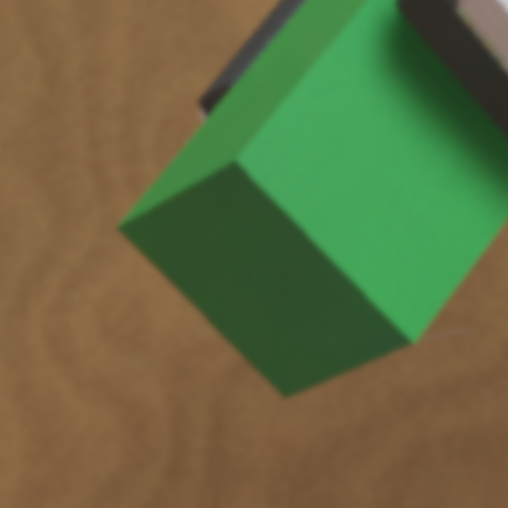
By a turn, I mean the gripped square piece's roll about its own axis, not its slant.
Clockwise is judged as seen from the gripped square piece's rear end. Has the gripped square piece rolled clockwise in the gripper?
yes

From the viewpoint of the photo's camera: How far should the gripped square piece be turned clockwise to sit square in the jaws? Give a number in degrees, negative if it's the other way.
4
